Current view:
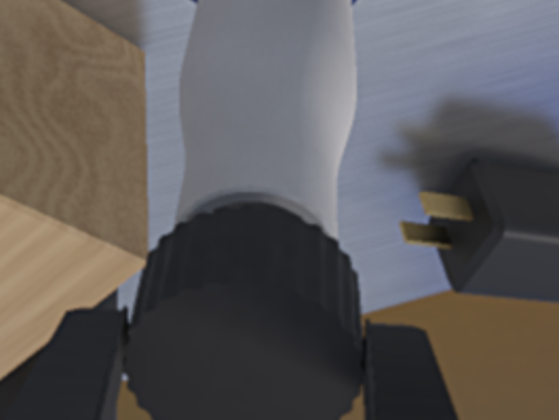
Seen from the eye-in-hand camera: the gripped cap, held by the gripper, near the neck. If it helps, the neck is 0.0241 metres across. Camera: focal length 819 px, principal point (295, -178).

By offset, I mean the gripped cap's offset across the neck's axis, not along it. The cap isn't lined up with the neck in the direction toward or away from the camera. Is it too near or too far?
Too far
